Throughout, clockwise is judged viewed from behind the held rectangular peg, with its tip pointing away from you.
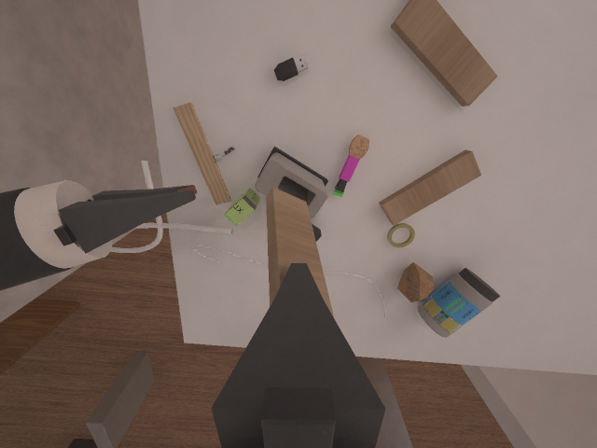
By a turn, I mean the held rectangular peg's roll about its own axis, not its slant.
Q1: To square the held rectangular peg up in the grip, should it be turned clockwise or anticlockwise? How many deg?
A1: Anticlockwise, 30 degrees
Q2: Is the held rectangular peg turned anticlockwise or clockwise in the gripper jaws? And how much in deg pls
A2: Clockwise, 30 degrees
